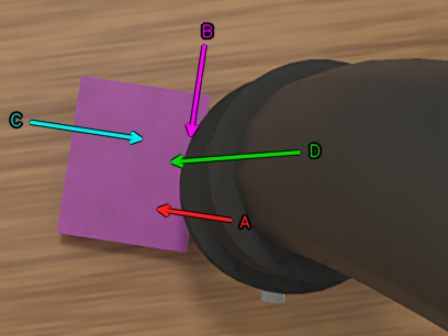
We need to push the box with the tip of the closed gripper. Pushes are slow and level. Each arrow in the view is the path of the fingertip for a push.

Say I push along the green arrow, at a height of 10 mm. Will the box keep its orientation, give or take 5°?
Yes
